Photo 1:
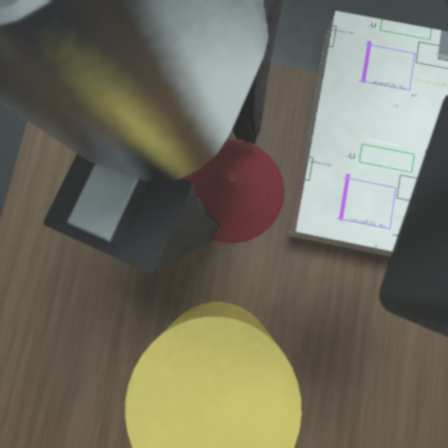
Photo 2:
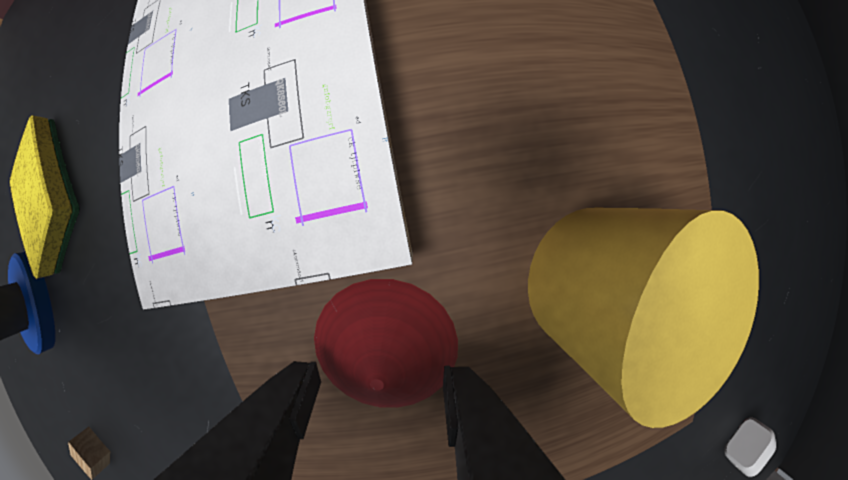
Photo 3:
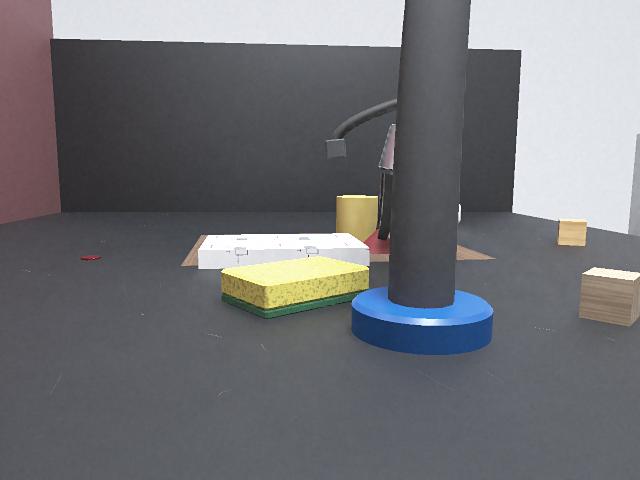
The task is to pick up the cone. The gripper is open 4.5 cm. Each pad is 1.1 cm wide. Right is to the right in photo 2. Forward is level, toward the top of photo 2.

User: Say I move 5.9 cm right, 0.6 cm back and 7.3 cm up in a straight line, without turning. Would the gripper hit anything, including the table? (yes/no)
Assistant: no
